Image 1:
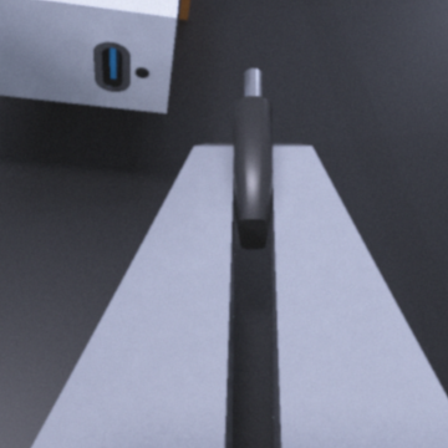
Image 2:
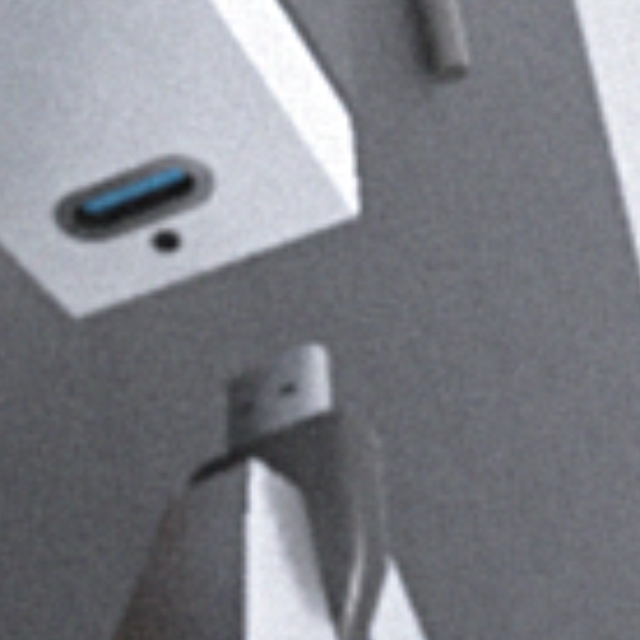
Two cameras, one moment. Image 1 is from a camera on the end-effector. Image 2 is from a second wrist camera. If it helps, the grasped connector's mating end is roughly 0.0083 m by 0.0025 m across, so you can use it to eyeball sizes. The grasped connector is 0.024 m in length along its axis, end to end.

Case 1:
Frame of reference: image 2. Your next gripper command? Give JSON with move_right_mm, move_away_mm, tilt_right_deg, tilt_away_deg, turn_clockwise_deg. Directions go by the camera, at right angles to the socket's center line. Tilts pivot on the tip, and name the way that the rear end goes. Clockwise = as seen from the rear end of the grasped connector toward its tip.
{"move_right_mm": -9.0, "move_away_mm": -18.2, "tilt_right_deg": 0, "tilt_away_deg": 0, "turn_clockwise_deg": 11}
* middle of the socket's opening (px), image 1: (112, 68)
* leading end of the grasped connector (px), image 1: (253, 85)
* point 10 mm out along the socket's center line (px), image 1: (103, 126)
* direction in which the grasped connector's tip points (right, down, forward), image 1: [0.00, -0.86, 0.51]
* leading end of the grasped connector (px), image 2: (275, 368)
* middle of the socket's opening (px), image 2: (133, 200)
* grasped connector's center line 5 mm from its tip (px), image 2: (278, 426)
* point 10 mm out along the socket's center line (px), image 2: (133, 331)
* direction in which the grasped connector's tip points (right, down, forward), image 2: [-0.02, -0.87, 0.50]
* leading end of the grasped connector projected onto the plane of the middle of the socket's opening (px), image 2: (274, 366)
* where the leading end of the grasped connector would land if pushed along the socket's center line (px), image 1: (253, 85)
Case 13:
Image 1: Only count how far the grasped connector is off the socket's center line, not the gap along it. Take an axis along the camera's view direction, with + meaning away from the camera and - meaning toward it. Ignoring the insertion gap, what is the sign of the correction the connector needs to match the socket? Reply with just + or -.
-
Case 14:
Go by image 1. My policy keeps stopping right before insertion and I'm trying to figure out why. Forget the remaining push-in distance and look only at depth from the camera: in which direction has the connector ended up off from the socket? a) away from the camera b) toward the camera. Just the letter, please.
a
